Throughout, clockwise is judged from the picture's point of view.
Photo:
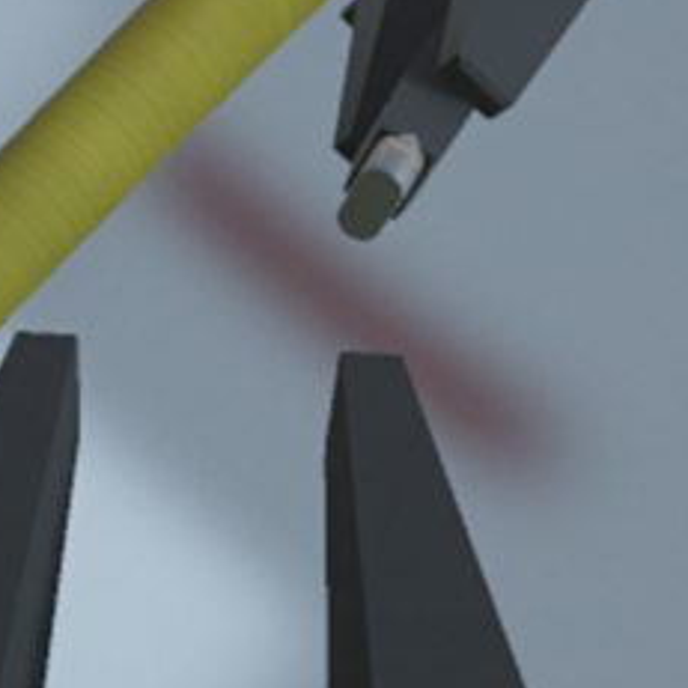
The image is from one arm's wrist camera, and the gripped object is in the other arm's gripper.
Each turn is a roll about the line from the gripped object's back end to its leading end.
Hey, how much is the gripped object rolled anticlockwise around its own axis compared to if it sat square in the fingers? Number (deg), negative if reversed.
19

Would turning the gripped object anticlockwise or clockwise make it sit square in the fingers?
Clockwise

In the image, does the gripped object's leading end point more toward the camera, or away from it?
Toward
